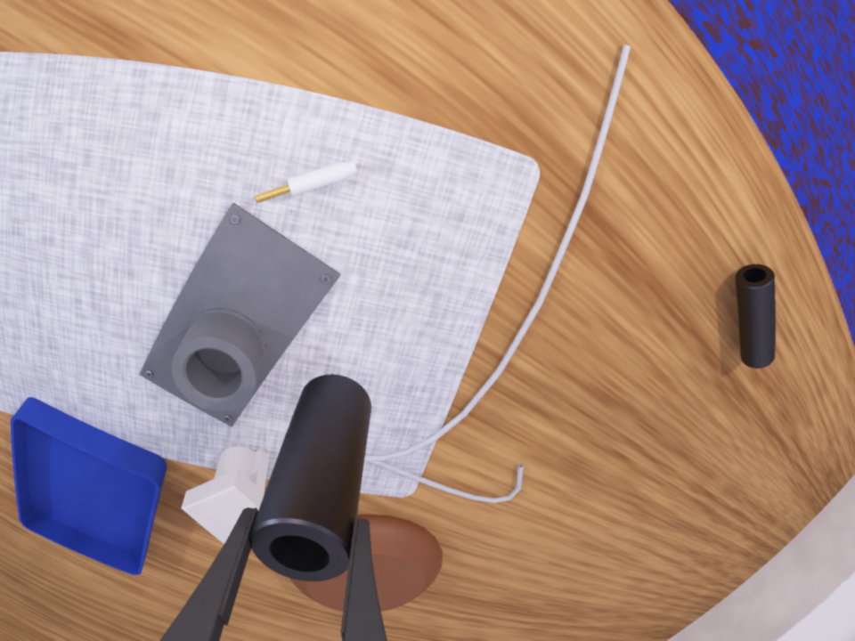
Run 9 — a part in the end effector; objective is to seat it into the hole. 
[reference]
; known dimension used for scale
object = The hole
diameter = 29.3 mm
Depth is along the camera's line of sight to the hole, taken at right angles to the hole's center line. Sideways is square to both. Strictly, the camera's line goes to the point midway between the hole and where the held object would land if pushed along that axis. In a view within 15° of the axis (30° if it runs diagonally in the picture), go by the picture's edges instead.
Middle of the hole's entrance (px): (212, 375)
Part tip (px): (335, 405)
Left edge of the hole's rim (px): (185, 368)
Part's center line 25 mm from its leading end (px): (325, 445)
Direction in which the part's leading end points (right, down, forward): [-0.02, -0.41, 0.91]
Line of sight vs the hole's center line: 37°
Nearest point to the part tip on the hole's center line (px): (191, 431)
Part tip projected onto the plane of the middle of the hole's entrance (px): (336, 350)
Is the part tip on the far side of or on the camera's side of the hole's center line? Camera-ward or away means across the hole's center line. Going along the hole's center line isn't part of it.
Camera's side
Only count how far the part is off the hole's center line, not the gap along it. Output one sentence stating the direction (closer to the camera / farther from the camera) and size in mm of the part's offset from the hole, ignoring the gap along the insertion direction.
The part is 31.3 mm closer to the camera.
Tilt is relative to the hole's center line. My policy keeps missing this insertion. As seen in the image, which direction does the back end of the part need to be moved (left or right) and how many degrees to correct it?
Right, 9 degrees
